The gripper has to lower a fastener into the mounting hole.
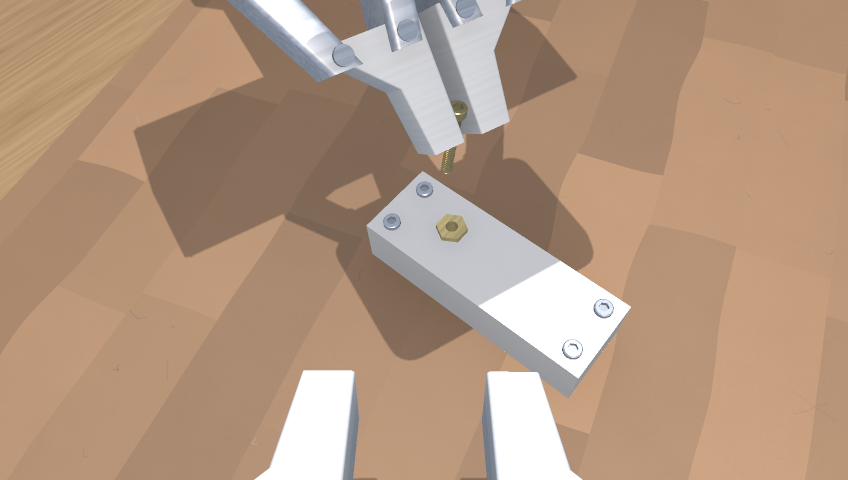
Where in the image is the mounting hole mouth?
(451, 226)
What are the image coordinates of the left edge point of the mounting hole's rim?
(445, 226)
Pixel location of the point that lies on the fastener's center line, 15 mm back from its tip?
(453, 131)
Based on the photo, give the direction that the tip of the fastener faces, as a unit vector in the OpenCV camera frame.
[-0.09, 0.53, 0.85]
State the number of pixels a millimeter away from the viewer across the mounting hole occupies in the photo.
2.9
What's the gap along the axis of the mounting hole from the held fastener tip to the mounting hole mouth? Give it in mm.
24.3 mm
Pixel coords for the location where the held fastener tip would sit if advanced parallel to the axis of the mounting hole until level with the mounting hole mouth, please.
(446, 219)
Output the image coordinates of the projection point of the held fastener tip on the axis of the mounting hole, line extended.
(451, 177)
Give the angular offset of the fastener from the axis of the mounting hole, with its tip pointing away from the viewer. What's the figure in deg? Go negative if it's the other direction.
-0.7
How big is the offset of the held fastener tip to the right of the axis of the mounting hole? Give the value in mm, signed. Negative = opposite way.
-1.5
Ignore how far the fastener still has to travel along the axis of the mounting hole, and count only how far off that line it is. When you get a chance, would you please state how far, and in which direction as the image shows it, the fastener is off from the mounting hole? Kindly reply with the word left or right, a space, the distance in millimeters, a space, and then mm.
left 1.5 mm
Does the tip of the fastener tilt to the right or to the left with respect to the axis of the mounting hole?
Left
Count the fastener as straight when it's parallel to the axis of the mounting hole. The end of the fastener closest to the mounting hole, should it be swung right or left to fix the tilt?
It should be swung right.
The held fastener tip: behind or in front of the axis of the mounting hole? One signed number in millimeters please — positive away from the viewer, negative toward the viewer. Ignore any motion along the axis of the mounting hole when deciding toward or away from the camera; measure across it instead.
2.4
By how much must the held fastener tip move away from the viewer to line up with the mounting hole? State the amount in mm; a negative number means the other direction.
-2.4
